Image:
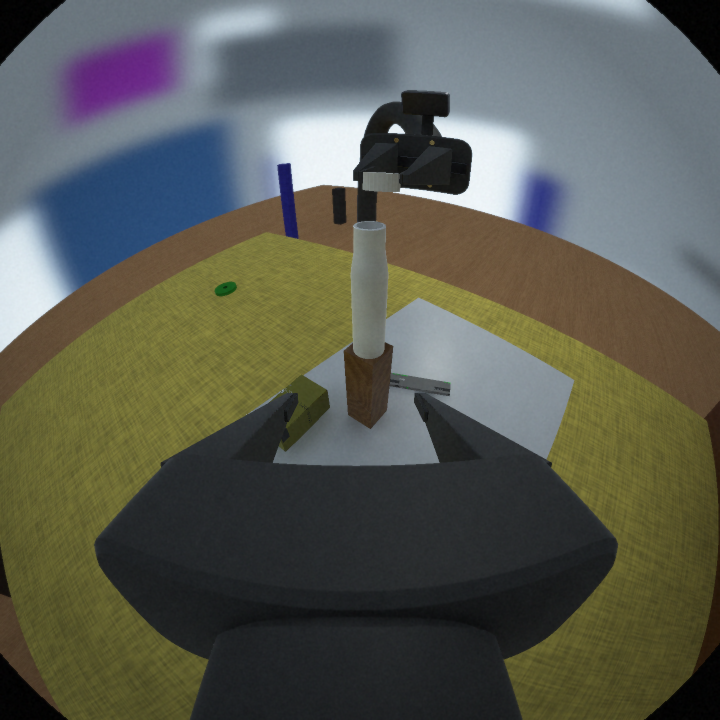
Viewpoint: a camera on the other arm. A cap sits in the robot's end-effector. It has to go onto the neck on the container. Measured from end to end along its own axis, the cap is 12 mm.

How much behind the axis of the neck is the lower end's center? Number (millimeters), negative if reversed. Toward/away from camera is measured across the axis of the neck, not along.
23

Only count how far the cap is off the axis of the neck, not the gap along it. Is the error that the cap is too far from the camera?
Yes

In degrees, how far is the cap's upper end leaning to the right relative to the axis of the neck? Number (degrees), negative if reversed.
2

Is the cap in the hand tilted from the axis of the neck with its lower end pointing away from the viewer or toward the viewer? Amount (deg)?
6° toward

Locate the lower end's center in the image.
[381, 190]

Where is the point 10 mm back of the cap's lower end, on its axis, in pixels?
[382, 175]

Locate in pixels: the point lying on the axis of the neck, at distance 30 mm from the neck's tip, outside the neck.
[369, 176]

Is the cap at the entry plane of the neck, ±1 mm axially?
no

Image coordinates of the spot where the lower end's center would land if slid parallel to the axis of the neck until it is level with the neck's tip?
[380, 215]

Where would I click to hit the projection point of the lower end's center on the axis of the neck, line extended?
[369, 196]
